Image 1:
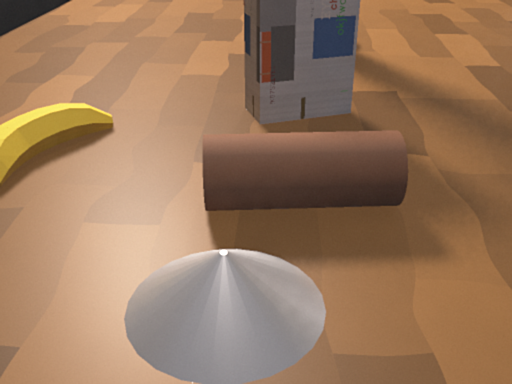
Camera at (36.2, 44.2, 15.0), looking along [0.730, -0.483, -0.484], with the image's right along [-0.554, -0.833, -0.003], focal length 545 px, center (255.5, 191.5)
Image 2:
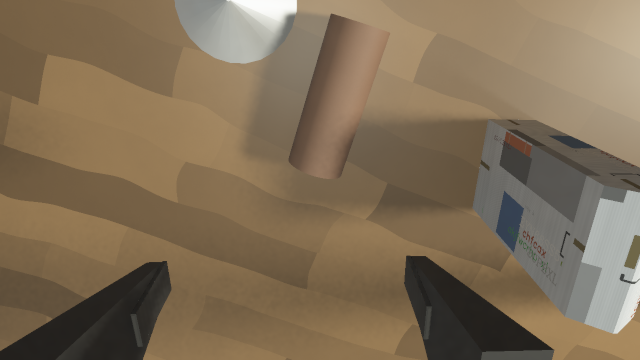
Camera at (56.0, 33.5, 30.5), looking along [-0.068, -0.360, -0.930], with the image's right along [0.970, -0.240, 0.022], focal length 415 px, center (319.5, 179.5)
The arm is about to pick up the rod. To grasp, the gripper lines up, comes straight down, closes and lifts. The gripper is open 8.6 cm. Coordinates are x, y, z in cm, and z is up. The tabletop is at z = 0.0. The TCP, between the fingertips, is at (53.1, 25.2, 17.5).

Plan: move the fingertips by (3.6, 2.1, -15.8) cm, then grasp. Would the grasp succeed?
Yes.

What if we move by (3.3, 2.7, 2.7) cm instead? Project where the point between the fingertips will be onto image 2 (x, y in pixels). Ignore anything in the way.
(372, 221)

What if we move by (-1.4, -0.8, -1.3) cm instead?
(260, 277)
